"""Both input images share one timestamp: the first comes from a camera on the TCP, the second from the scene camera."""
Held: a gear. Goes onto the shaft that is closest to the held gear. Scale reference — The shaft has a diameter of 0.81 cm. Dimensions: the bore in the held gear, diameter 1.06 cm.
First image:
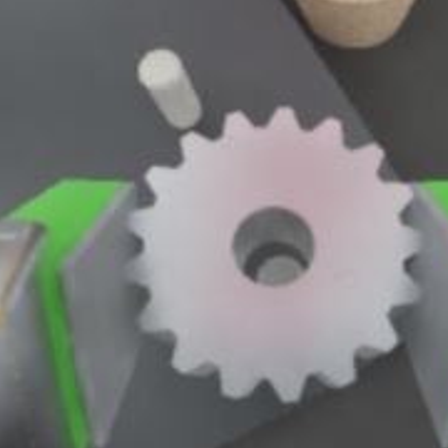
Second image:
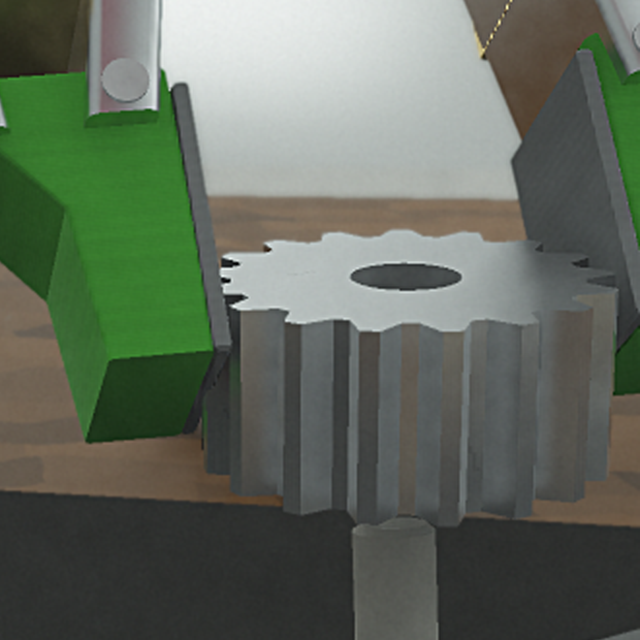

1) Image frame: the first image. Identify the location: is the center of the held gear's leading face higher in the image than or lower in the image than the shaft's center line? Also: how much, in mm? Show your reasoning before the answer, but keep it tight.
Leading end at (275, 273), shaft at (281, 279)
Gap along the axis ≈ 6.8 mm
Pushed straight on, it lands at (276, 274)
Its miss has a component of 5.4 px toward the top of the picture
Scale that way ≈ 5.9 px/mm
Offset = 5.4 / 5.9 = 0.9 mm
Final answer: 0.9 mm higher

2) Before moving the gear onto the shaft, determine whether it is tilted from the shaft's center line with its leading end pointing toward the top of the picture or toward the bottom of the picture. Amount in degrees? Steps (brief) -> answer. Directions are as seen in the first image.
Leading end at (275, 273)
10 mm back along its center line: (274, 259)
If it were straight, that would be at (274, 272)
The difference has a component of 12.3 px toward the top of the picture
At about 7.11 px/mm, that's 12.3 / 7.11 = 1.7 mm
Its back end leans asin(1.7 / 10) = 10° that way, so its leading end points toward the bottom of the picture
Final answer: 10° down
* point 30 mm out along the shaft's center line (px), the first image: (278, 277)
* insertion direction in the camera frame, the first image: [0.03, 0.27, 0.96]
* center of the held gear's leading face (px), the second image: (401, 456)
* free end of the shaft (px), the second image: (393, 522)
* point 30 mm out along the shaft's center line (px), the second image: (384, 219)
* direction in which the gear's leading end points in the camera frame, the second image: [0.04, 0.95, 0.30]
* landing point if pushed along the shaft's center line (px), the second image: (403, 523)

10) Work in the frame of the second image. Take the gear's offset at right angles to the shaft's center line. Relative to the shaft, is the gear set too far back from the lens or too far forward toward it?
Too far forward toward the lens, 0.7 mm.

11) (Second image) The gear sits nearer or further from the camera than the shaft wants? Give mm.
Nearer, 0.7 mm.
